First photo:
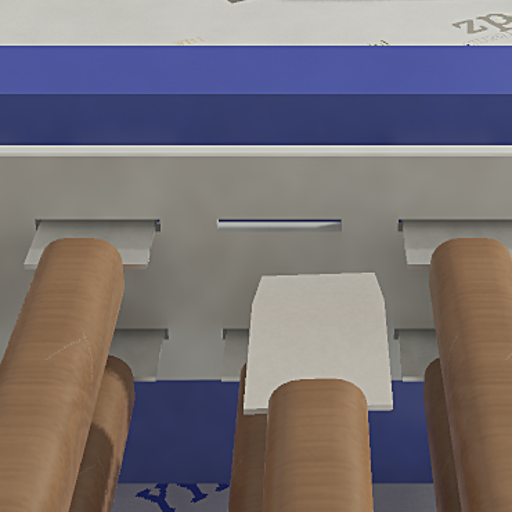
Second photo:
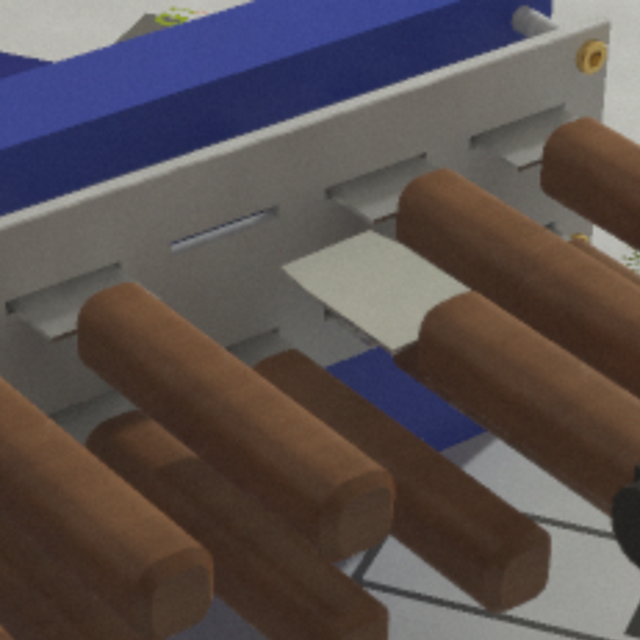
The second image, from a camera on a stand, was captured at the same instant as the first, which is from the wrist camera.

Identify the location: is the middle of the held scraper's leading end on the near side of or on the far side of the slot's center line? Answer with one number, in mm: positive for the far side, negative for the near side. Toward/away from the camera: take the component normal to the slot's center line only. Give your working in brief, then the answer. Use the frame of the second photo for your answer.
The second photo: tip at [325, 249], slot at [225, 230]
The first photo: tip at [318, 275], slot at [279, 225]
Let g be the gap along the axis, d the offset away from the second photo's camera, and s the offset downward in the second photo
s ≈ -7.1 mm
In the second photo it looks 16.0 mm out along the axis: 0.7 g + 0.72 d + 0.01 s = 16.0
In the first photo it looks 7.0 mm across the axis (right is positive): 0.76 d - 0.65 s = 7.0
Solving: g = 19.7 mm, d = 3.1 mm
So: +3.1
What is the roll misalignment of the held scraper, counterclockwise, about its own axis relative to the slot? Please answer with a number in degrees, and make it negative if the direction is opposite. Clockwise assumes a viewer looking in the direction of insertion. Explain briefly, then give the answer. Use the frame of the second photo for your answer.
Across its tip, its midline runs from [282, 267] to [368, 232]
Matched to the slot, that would run from [282, 265] to [368, 233]
So it's rolled about 2° counterclockwise
So: +2
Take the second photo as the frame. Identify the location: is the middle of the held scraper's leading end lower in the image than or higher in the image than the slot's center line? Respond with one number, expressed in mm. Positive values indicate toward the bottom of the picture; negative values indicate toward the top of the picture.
-7.1
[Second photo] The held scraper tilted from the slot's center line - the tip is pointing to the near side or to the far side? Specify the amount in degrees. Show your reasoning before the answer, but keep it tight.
If it were straight, the held scraper would be seen about 46° from end-on
It's seen about 46° from end-on
Its tail end leans 46 - 46 = 0°
So: 0°
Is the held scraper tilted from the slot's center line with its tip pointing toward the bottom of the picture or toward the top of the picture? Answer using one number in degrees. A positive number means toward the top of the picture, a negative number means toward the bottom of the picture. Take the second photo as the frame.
0
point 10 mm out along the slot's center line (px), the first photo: [277, 256]
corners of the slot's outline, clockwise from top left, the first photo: [216, 219], [341, 219], [341, 231], [217, 231]
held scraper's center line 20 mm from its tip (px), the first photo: [318, 352]
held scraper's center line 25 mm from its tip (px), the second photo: [415, 311]
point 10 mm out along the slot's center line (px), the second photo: [258, 253]
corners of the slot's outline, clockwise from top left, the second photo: [170, 243], [278, 204], [278, 218], [171, 256]
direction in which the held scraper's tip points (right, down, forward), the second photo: [-0.59, -0.52, 0.61]
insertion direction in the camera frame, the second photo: [-0.59, -0.52, 0.61]
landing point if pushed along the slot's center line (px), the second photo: [258, 203]
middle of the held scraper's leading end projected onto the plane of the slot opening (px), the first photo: [318, 212]
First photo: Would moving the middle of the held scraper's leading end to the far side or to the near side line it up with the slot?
far side
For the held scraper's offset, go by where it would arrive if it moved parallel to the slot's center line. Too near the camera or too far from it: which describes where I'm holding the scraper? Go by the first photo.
Too near the camera.
